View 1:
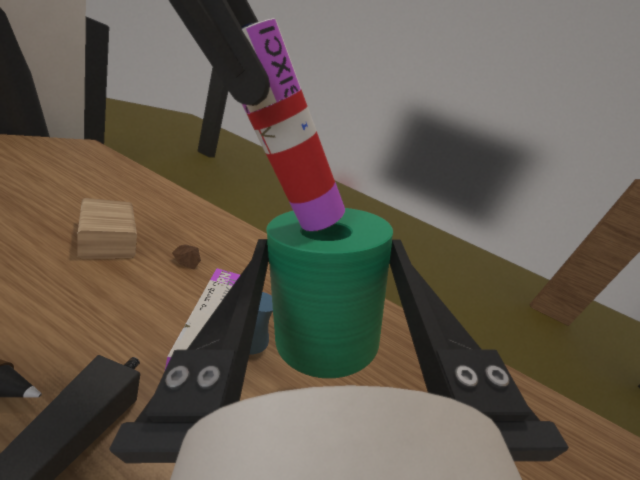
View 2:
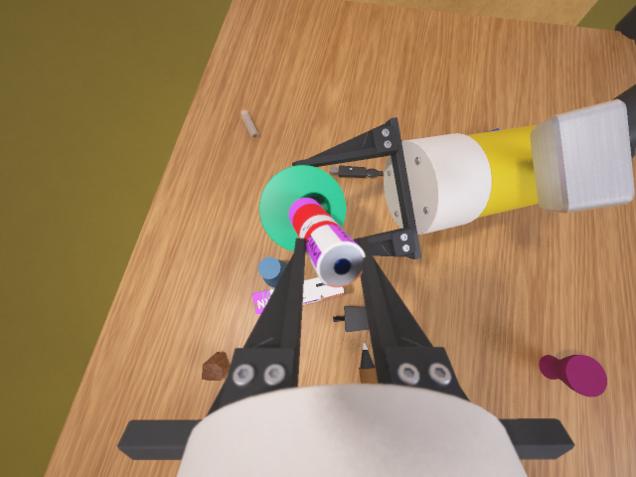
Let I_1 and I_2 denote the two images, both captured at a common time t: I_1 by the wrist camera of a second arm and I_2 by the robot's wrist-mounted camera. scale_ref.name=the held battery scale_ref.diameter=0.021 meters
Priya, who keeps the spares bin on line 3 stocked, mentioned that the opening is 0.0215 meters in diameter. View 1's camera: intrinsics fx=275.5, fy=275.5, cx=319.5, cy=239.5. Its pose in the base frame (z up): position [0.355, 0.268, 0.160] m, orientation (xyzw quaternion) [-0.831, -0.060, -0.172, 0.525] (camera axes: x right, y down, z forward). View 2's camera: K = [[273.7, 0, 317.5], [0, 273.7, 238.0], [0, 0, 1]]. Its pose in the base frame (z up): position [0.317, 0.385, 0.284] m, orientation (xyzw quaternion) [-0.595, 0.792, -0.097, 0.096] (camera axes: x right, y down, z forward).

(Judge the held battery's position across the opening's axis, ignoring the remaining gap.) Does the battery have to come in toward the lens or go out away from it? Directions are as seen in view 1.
in
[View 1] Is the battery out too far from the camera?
Yes
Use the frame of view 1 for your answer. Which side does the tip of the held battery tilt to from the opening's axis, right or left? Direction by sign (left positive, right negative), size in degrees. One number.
-20.7
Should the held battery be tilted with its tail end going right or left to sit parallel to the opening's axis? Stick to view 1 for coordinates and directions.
right
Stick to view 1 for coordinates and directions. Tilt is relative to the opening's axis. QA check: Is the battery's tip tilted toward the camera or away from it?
The tip is tilted 11.2° away from the camera.
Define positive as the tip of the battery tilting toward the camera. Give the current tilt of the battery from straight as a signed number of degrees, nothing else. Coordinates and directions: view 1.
-11.2
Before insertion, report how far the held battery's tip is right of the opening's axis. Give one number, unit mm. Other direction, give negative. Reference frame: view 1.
-1.7
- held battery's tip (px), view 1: (322, 217)
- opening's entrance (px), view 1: (326, 230)
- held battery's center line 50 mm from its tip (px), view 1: (273, 100)
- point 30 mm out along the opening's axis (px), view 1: (327, 158)
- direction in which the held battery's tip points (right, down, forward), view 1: [0.35, 0.77, 0.53]
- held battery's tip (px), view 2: (305, 213)
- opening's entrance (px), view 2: (313, 209)
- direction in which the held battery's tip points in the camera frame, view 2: [-0.26, -0.38, 0.89]
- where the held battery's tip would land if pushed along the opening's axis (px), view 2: (305, 213)
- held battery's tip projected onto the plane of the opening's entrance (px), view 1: (322, 225)
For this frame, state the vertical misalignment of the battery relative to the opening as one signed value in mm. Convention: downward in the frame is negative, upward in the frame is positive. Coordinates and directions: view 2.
-2.7 mm
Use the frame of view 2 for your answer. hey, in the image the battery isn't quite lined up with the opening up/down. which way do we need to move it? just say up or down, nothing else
up
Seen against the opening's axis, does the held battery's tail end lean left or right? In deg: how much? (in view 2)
right, 13.9°
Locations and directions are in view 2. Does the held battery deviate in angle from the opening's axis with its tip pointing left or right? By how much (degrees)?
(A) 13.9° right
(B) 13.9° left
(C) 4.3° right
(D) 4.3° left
B
